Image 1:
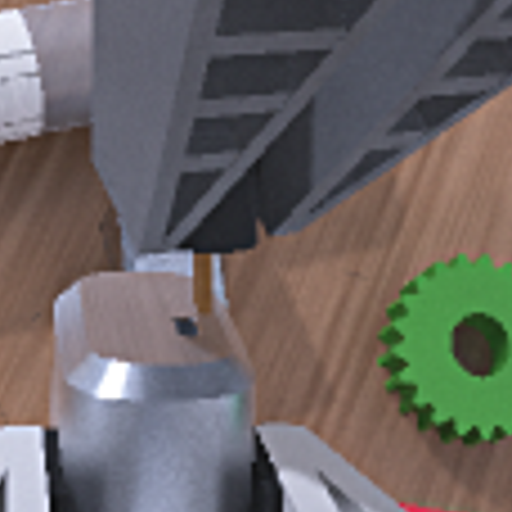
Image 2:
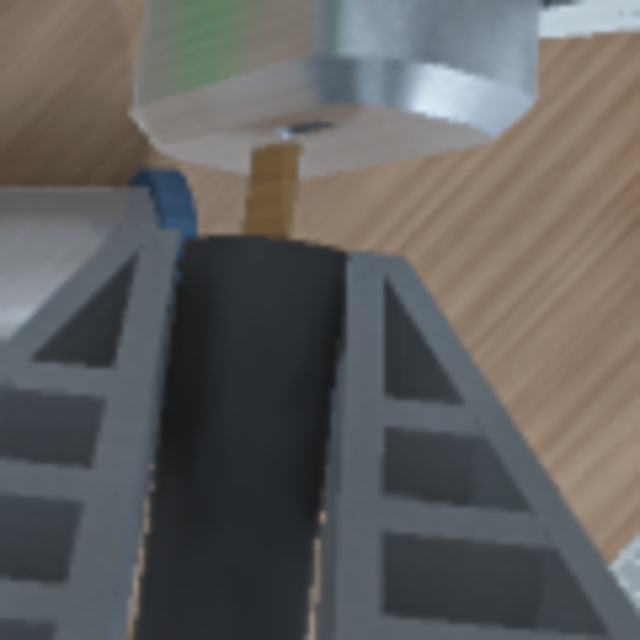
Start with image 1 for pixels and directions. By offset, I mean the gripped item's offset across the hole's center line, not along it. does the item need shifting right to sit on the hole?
no
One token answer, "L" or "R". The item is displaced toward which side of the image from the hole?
R
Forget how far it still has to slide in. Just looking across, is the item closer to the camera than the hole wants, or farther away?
farther away
